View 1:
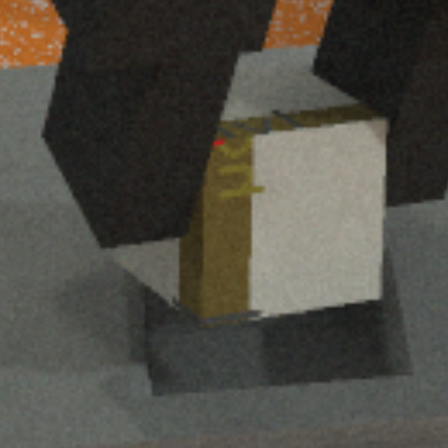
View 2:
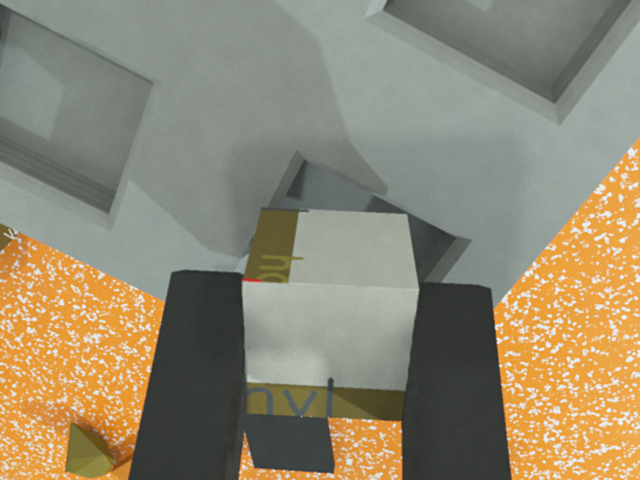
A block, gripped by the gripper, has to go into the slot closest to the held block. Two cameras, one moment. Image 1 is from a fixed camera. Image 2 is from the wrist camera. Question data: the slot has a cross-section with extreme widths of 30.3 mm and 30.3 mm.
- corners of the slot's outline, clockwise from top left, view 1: [141, 271], [374, 253], [395, 368], [147, 388]
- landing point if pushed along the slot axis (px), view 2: [335, 256]
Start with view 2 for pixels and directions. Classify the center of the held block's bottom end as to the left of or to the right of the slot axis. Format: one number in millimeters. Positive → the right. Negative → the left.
-1.6
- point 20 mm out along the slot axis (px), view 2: [323, 335]
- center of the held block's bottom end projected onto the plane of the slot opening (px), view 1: [249, 315]
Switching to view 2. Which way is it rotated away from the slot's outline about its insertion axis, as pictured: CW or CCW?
CCW
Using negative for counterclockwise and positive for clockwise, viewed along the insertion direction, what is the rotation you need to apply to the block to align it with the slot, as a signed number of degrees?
+24°
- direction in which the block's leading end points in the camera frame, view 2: [0.04, -0.48, 0.88]
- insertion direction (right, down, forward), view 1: [0.03, 0.88, 0.48]
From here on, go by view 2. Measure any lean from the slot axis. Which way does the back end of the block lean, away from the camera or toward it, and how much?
Toward the camera, 6 degrees.
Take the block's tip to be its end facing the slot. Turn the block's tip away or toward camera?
toward
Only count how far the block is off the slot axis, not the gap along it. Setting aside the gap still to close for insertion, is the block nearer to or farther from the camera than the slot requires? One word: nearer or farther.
nearer
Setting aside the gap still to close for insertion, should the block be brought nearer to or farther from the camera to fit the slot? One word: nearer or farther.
farther
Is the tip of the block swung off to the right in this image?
No.
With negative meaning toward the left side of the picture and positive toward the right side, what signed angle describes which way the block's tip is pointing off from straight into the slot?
-7°
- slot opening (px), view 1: [264, 318]
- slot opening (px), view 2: [341, 265]
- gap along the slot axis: 5.0 mm
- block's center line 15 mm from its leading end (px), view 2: [328, 321]
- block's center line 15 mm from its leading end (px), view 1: [249, 167]
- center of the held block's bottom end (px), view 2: [331, 272]
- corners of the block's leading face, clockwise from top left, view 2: [261, 206], [406, 213], [394, 332], [262, 325]
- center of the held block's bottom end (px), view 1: [246, 280]
